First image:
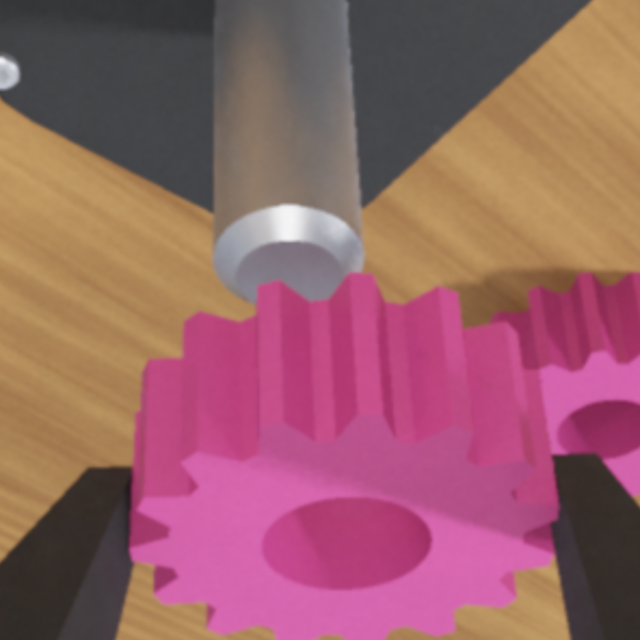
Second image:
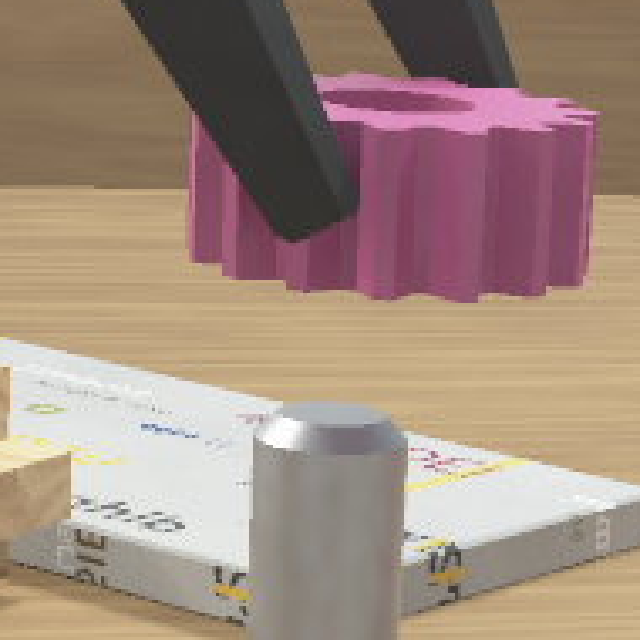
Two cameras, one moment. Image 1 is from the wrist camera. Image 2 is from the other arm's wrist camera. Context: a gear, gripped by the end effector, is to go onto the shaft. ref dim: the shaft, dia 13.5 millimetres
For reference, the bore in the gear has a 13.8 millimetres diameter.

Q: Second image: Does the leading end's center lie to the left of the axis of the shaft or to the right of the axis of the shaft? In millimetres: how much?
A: right, 4.3 mm
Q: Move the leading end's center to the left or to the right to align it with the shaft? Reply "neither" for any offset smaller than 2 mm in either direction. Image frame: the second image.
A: left
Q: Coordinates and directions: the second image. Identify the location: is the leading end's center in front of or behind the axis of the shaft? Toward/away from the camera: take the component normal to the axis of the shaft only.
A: behind
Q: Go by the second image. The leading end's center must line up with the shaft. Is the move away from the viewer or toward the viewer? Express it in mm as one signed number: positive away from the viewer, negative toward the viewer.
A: -2.3
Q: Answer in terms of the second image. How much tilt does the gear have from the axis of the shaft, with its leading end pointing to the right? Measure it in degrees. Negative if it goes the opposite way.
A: 0.0
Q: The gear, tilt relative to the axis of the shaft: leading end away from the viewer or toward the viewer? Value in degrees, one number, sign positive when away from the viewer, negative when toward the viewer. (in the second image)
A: 0.0
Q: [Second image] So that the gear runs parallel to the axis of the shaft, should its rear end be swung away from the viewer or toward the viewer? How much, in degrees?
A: 0.0 degrees
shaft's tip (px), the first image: (289,277)
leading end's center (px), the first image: (339,410)
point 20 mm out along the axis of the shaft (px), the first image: (295,458)
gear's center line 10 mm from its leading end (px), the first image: (345,507)
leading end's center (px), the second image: (388,262)
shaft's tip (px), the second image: (331,413)
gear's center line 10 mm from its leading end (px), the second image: (393,145)
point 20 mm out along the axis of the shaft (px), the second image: (341,182)
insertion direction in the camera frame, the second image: [-0.08, 0.94, 0.34]
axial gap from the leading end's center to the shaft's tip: 13.0 mm
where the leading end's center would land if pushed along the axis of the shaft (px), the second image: (381,410)
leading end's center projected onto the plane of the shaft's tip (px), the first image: (333,297)
